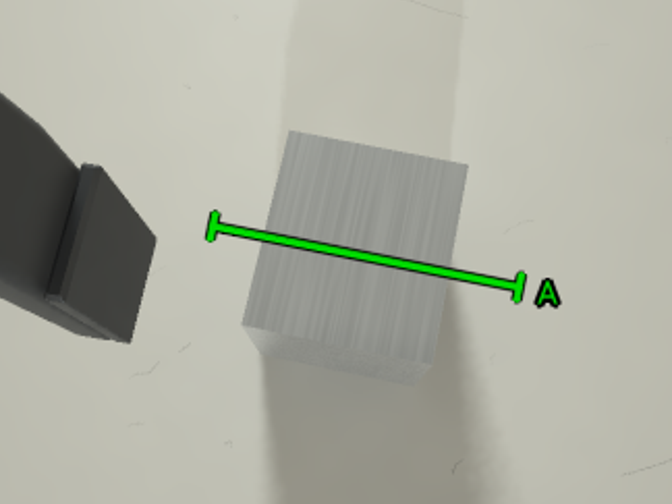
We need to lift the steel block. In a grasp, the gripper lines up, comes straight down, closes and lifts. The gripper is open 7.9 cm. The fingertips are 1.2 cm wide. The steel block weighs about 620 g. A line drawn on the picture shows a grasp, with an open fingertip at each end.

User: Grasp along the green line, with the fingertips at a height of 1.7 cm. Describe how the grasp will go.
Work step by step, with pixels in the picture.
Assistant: Open fingertips: [212, 226] and [519, 287]
Way in: clear.
The fingers overlap it by 2.3 cm from their tips.
Width at the pads: 4.1 cm
Once gripped, the pads press on it head-on.
Weight: about 620 g
Center of mass: [355, 267], 0.4 cm horizontally from the middle of where it's gripped
The pads can hold that.
Answer: It's held firmly, and lifts cleanly.
